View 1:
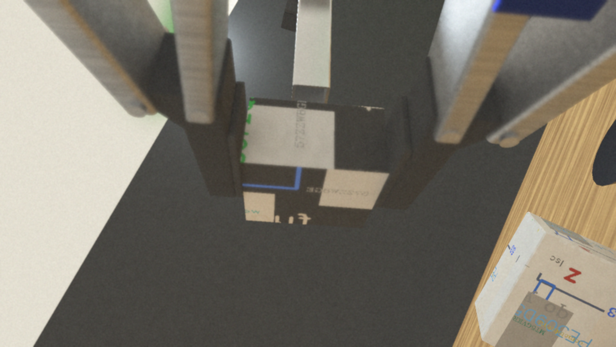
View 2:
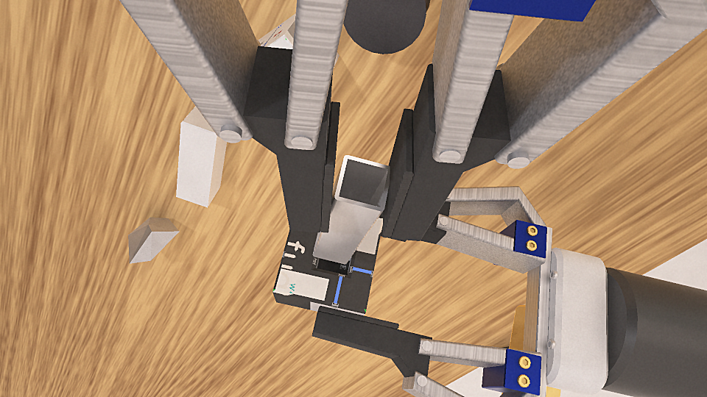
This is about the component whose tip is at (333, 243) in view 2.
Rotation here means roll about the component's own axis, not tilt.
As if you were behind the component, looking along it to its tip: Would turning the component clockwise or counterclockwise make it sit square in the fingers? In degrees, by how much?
counterclockwise, 8°
